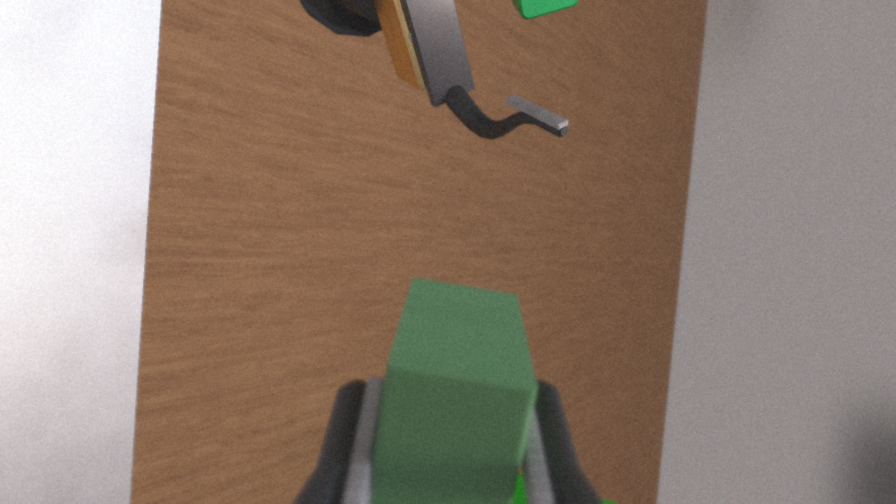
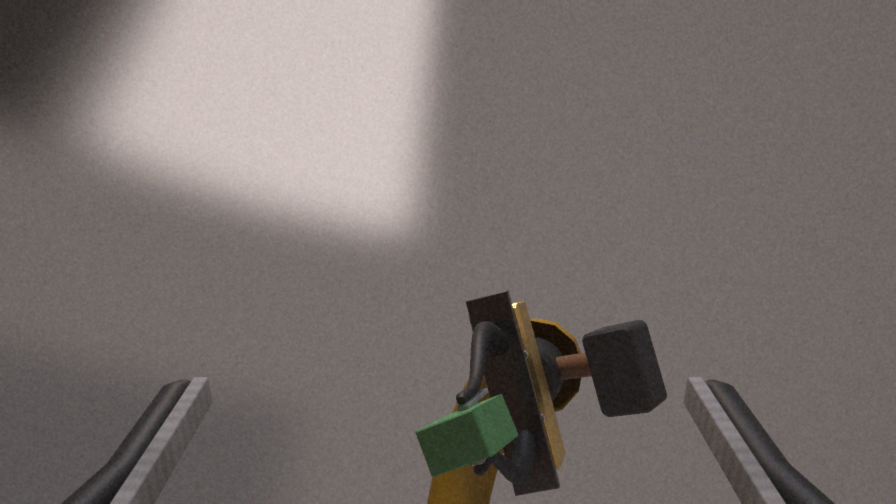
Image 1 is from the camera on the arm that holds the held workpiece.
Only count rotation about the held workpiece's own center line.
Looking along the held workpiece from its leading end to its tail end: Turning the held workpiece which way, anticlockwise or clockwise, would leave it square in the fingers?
Clockwise
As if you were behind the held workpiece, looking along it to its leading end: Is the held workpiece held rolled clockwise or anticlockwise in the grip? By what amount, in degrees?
Clockwise, 9.0 degrees
